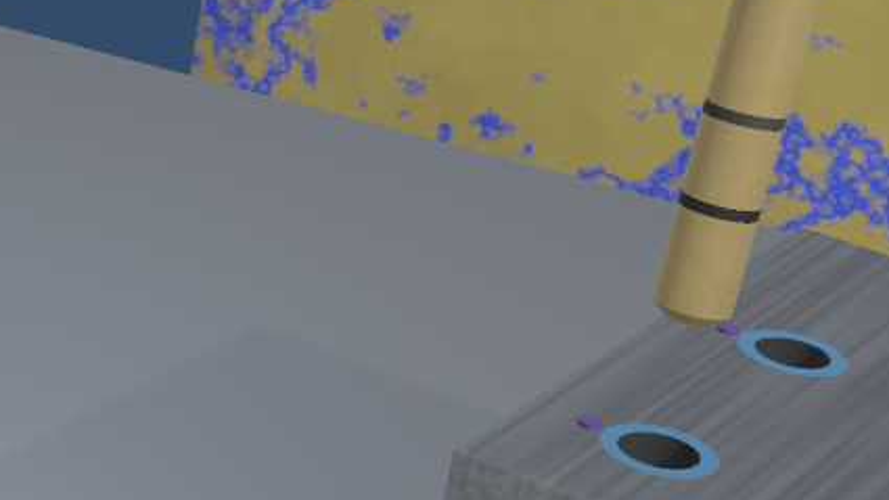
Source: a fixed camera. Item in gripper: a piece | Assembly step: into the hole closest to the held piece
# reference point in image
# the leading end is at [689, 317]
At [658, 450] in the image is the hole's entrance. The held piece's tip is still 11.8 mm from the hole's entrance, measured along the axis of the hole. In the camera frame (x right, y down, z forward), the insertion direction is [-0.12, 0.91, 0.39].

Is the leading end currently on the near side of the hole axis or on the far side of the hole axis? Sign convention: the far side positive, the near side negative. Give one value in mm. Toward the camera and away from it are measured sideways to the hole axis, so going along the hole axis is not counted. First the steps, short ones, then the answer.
Leading end at [689, 317], hole at [658, 450]
Gap along the axis ≈ 11.8 mm
Pushed straight in, it lands at [658, 450]
Its miss has a component of 0.5 px to the far side
Scale that way ≈ 4.95 px/mm
Offset = 0.5 / 4.95 = 0.1 mm
So: 0.1
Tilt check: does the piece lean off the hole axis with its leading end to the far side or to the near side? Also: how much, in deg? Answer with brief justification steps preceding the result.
If it were straight, the piece would be seen about 69° from end-on
It's seen about 76° from end-on
Its upper end leans 76 - 69 = 7° to the far side, so its leading end points to the near side
So: Near side, 7°
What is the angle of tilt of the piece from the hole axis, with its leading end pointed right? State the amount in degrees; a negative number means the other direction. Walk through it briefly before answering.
Leading end at [689, 317]
20 mm back along its center line: [754, 76]
If it were straight, that would be at [743, 81]
The difference has a component of 9.5 px right
At about 13.24 px/mm, that's 9.5 / 13.24 = 0.7 mm
Its upper end leans asin(0.7 / 20) = 2° that way, so its leading end points left
So: -2
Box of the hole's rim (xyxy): [617, 432, 700, 470]
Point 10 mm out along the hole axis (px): [684, 339]
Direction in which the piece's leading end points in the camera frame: [-0.19, 0.94, 0.28]
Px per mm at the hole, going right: 12.6
